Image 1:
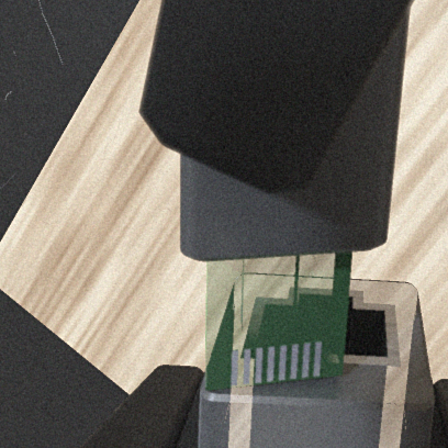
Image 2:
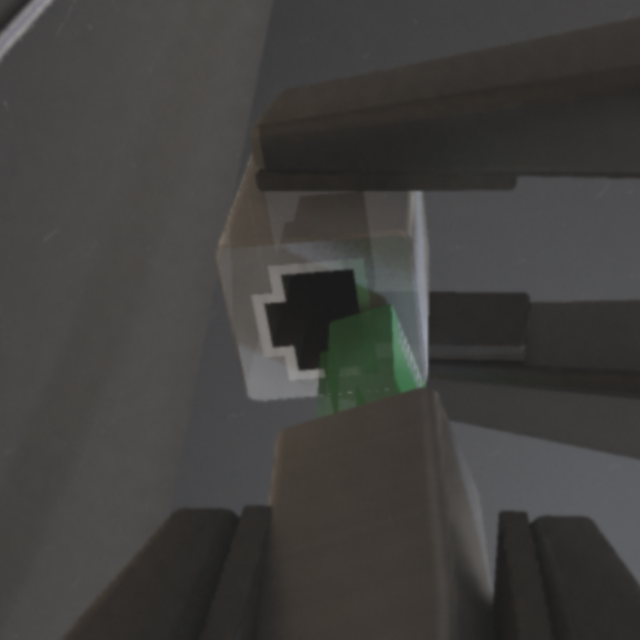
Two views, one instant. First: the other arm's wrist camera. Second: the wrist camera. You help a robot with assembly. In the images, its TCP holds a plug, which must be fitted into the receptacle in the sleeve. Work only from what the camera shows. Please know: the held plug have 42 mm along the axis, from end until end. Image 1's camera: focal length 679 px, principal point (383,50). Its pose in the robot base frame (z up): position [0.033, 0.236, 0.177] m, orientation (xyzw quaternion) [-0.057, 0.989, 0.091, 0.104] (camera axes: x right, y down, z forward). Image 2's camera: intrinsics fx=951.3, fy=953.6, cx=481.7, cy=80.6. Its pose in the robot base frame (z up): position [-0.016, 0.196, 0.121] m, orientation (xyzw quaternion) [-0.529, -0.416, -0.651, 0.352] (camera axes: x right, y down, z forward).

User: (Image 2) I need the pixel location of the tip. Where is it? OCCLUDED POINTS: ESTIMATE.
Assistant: (378,353)
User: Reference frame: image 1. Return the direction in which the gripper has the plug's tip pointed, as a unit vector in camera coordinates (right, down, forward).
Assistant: [-0.09, 0.96, 0.28]
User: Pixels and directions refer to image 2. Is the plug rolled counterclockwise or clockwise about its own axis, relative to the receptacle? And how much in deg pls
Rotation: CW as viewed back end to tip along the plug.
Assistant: counterclockwise, 12 deg
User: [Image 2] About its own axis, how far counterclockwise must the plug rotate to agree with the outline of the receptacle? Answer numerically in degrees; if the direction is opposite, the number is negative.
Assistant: -12
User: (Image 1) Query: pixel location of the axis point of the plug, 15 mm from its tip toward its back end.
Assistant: (279,209)
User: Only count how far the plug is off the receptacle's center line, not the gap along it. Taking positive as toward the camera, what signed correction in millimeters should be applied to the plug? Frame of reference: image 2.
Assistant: +3 mm
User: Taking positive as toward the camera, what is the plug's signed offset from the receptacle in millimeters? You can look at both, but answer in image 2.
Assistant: -3 mm
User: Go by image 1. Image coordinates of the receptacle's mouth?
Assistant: (323,329)
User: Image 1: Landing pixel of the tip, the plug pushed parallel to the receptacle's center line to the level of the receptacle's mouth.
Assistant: (271,361)
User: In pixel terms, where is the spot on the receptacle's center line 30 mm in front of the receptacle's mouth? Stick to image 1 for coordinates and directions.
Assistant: (346,29)
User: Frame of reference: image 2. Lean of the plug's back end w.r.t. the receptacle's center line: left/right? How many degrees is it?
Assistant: right, 4 deg
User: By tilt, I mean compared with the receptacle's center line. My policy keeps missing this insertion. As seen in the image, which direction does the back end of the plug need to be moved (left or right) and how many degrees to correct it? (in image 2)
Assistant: Left, 4 degrees
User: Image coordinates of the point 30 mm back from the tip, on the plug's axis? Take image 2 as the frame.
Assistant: (383,618)
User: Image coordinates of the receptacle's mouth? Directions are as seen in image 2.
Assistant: (325,320)
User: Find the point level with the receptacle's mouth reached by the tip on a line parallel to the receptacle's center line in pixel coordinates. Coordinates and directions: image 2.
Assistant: (379,350)
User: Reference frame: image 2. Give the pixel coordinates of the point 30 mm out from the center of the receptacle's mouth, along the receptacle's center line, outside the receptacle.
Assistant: (283,580)
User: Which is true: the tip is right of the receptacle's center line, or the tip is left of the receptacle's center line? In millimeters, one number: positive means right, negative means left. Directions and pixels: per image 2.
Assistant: +6
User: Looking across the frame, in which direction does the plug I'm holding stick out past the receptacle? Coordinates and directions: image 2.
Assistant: To the right.
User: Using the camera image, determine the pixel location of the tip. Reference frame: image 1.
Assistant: (272,357)
